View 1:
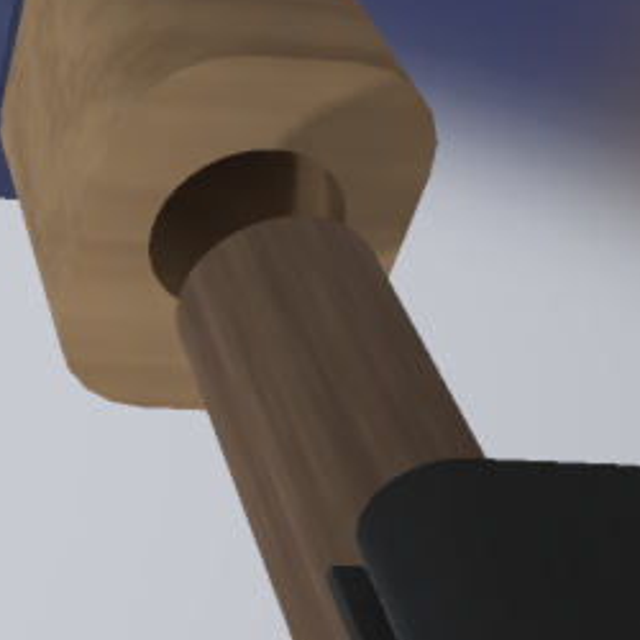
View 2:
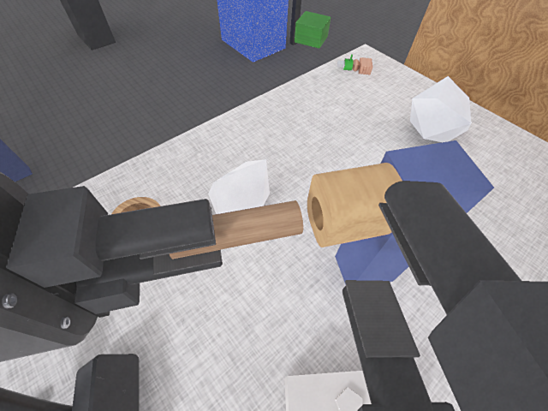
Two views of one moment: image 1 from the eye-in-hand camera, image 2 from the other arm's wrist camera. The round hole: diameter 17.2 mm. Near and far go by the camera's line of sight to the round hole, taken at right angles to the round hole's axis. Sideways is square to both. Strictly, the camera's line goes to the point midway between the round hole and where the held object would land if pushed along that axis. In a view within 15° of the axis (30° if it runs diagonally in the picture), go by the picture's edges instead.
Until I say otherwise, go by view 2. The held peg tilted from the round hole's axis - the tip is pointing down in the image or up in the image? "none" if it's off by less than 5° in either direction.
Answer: none
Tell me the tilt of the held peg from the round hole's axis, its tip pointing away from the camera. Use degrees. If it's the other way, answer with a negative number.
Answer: 0
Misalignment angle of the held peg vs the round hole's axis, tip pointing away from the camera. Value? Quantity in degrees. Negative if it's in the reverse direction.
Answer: 0
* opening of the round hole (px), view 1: x=247, y=234
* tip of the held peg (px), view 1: x=277, y=300
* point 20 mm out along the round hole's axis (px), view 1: x=313, y=378
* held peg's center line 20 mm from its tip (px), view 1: x=350, y=462
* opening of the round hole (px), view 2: x=317, y=213
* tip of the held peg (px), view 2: x=298, y=217
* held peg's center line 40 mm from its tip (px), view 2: x=216, y=232
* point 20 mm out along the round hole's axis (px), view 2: x=278, y=220
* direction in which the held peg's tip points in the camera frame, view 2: [0.97, -0.17, 0.15]
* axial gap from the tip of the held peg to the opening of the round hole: 0.010 m
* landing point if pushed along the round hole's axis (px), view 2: x=317, y=213
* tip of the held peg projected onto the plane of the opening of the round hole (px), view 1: x=246, y=234
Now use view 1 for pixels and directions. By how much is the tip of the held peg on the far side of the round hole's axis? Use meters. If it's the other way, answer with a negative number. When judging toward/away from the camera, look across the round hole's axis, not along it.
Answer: 0.000
